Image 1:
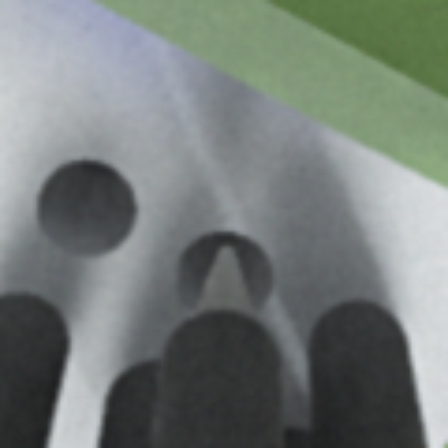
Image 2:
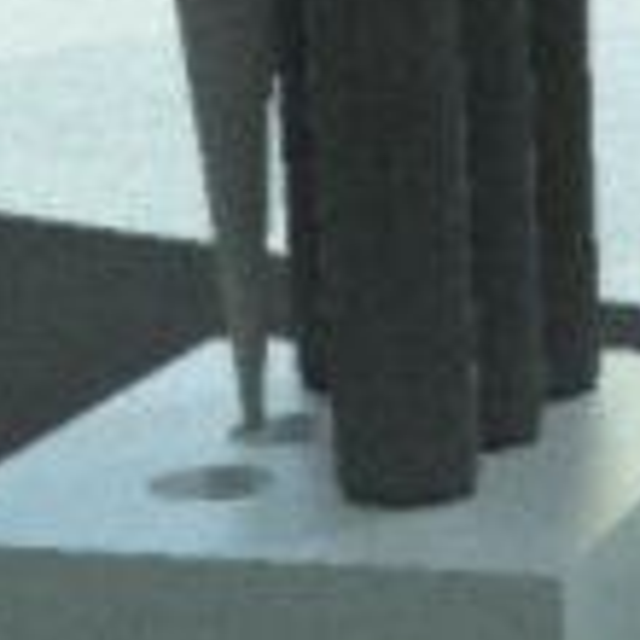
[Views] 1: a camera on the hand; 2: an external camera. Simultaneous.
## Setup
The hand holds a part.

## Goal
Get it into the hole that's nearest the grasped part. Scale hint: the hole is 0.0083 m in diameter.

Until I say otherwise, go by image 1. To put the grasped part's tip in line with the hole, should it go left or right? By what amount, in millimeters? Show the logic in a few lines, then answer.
Leading end at [226, 253], hole at [224, 279]
Gap along the axis ≈ 0.2 mm
Pushed straight in, it lands at [226, 253]
Its miss has a component of 1.6 px right
Scale that way ≈ 12.01 px/mm
Offset = 1.6 / 12.01 = 0.1 mm
Answer: Left, 0.1 mm
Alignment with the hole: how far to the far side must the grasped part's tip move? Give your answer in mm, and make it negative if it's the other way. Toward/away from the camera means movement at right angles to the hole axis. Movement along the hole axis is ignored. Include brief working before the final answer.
Image 1: leading end at [226, 253], hole at [224, 279]
Image 2: leading end at [254, 429], hole at [290, 429]
Let g be the gap along the axis, d the offset away from image 1's camera, and s the offset to the right in image 1
s ≈ 0.1 mm
In image 1 it looks -2.1 mm out along the axis: 0.28 g + 0.96 d = -2.1
In image 2 it looks 0.2 mm out along the axis: 0.97 g + 0.01 d + 0.25 s = 0.2
Solving: g = 0.2 mm, d = -2.2 mm
Answer: 2.2
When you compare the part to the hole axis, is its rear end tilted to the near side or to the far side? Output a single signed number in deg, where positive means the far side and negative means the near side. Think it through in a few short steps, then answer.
If it were straight, the part would be seen about 16° from end-on
It's seen about 16° from end-on
Its rear end leans 16 - 16 = 0°
Answer: 0
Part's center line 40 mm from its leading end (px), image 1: [219, 411]
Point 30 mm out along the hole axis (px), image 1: [219, 395]
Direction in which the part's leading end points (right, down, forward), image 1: [-0.03, -0.39, 0.92]
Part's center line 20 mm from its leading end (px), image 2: [232, 118]
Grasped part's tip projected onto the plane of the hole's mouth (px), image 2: [254, 431]
